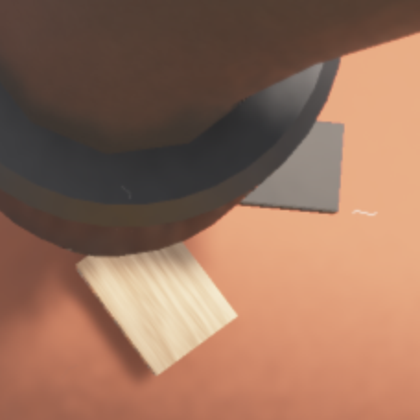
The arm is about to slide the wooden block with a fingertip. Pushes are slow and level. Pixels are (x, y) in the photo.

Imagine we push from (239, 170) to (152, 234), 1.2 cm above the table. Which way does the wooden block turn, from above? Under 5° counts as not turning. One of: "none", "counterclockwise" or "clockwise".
counterclockwise
